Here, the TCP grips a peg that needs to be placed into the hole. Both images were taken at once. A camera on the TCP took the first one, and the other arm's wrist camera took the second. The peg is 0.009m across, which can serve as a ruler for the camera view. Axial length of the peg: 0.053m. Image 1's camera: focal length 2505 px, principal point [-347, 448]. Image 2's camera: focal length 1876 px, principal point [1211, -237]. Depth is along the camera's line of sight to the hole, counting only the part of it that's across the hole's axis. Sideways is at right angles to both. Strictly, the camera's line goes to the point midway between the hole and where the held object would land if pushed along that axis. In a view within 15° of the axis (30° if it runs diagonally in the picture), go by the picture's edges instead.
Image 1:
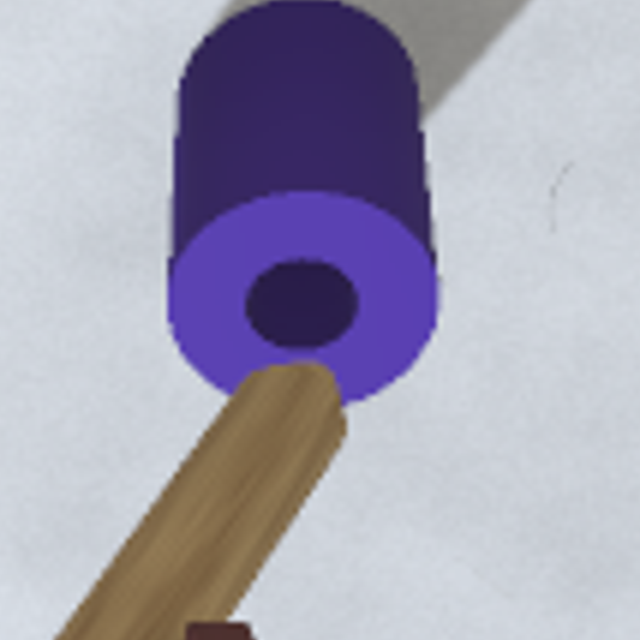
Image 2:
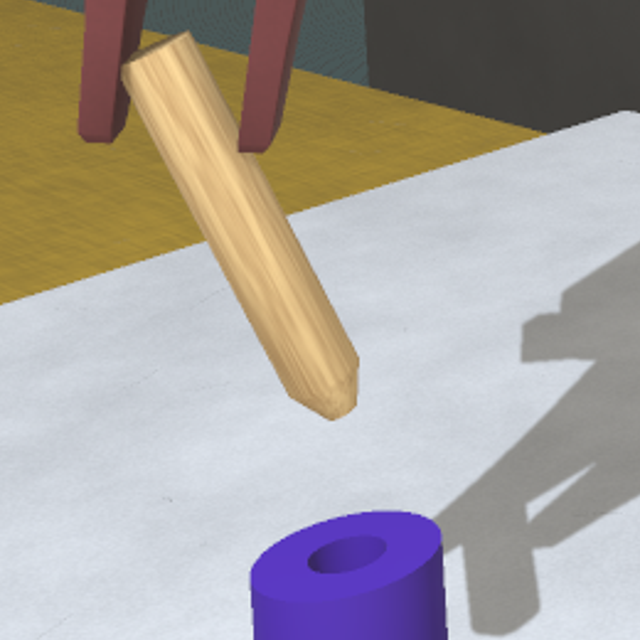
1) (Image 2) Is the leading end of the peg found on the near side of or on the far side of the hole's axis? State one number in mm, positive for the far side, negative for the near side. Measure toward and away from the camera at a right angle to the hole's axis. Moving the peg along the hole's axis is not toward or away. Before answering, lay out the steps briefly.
Image 2: leading end at [342, 411], hole at [347, 554]
Image 1: leading end at [313, 381], hole at [301, 305]
Let g be the gap along the axis, d the offset away from image 2's camera, and s the offset to the right in image 2
s ≈ 0.5 mm
In image 2 it looks 17.3 mm out along the axis: 0.9 g + 0.44 d = 17.3
In image 1 it looks 6.0 mm out along the axis: 0.56 g - 0.83 d + 0.05 s = 6.0
Solving: g = 17.1 mm, d = 4.3 mm
Answer: 4.3
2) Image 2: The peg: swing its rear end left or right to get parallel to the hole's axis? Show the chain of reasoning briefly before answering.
Leading end at [342, 411]
50 mm back along its center line: [163, 70]
If it were straight, that would be at [317, 33]
The difference has a component of 157.1 px left
At about 9.03 px/mm, that's 157.1 / 9.03 = 17.4 mm
Its rear end leans asin(17.4 / 50) = 20° that way, so its leading end points right
Answer: Right
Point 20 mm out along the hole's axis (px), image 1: [305, 446]
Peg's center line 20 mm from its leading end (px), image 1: [220, 517]
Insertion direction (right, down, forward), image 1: [0.19, -0.60, 0.78]
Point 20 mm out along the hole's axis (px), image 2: [337, 404]
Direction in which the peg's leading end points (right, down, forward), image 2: [0.35, 0.91, 0.20]
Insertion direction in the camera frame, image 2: [0.01, 0.99, 0.10]
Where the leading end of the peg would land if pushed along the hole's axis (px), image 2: [350, 538]
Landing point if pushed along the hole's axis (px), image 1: [309, 262]
